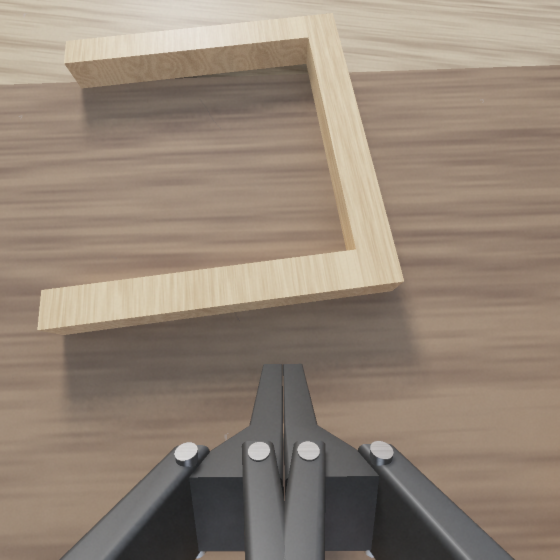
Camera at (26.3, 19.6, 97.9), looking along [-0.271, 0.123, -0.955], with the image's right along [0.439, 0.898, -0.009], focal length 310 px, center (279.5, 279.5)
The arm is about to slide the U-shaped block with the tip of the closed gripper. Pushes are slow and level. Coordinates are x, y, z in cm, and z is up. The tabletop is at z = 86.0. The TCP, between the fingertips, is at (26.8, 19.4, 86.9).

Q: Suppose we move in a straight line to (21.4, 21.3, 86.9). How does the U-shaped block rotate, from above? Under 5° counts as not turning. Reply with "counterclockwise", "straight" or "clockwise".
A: straight
